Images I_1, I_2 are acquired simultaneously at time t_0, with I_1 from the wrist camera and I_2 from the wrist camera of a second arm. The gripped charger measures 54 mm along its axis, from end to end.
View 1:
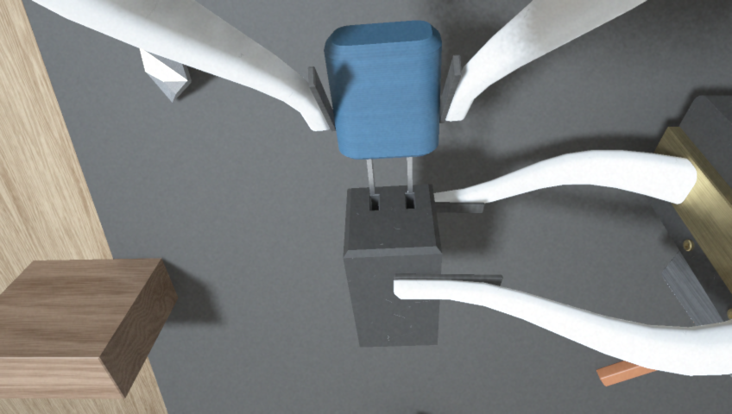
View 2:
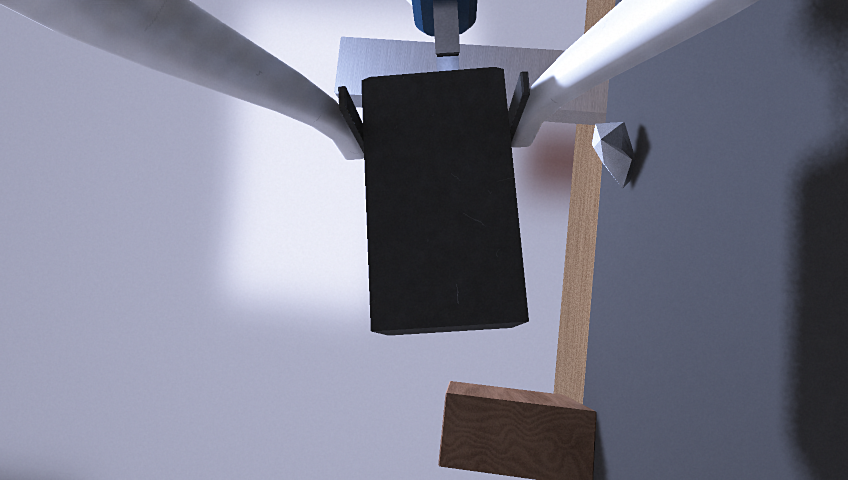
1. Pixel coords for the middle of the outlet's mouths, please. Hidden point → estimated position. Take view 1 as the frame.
(392, 201)

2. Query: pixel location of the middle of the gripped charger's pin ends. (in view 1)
(391, 188)

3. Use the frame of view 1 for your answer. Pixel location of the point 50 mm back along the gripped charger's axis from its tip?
(382, 47)

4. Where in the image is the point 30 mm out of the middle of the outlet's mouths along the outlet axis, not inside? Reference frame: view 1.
(388, 132)

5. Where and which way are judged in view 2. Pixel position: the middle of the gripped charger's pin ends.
(448, 68)

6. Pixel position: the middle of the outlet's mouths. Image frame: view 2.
(459, 96)

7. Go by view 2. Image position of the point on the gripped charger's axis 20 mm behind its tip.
(444, 2)

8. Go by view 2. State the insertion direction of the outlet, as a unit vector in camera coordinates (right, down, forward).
[0.06, 0.98, -0.21]

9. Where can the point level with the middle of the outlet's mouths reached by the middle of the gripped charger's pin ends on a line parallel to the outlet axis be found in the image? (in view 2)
(450, 97)

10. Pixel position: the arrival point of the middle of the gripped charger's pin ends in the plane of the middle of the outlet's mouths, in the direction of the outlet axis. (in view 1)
(392, 206)

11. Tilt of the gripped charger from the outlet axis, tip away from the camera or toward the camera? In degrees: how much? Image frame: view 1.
Toward, 1 degree

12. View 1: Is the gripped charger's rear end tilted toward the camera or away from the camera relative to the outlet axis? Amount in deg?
Away, 1 degree

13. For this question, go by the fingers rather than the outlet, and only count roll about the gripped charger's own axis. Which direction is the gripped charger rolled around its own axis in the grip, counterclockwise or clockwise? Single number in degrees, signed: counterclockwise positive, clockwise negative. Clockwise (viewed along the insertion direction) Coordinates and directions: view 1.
-1

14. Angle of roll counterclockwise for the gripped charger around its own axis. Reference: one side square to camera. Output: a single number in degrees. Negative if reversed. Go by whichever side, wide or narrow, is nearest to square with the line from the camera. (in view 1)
-1

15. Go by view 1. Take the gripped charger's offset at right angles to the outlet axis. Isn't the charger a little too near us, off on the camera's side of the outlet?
Yes

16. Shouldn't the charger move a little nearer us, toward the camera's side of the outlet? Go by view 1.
No
